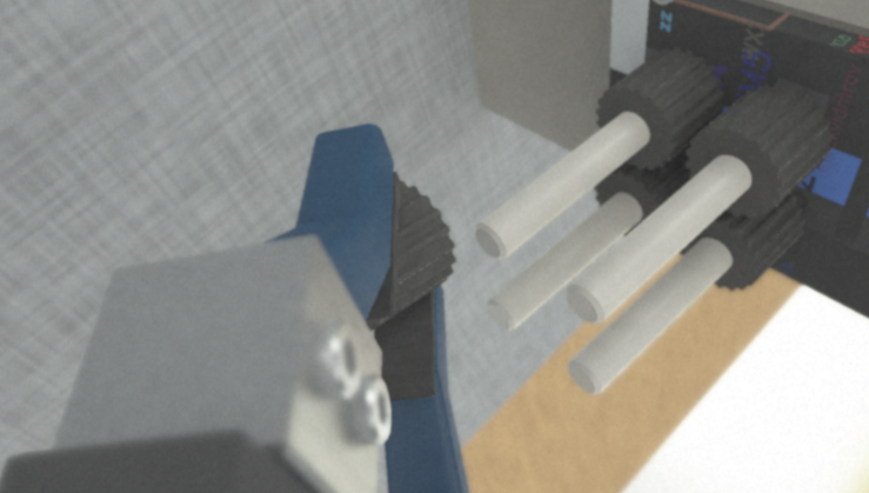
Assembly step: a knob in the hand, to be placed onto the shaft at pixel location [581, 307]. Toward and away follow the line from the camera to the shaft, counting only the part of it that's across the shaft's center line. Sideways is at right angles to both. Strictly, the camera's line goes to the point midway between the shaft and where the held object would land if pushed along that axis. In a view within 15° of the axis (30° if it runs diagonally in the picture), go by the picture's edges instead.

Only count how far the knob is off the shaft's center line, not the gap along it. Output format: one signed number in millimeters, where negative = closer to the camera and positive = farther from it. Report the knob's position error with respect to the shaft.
6
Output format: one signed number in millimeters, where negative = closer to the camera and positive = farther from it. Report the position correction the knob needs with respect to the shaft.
-6
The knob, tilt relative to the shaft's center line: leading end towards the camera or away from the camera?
Away
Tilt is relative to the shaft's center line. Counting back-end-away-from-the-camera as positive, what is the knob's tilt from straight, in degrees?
-12 degrees
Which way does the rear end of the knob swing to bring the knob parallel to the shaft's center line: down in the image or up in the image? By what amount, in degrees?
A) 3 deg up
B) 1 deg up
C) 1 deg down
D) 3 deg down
D
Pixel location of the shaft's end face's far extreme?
[573, 311]
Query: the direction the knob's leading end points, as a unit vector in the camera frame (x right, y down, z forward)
[0.71, -0.45, 0.54]
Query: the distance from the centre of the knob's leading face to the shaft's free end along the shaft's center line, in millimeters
11 mm
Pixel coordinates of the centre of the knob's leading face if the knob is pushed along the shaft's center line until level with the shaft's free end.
[466, 194]
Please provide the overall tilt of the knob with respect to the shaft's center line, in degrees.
13 deg
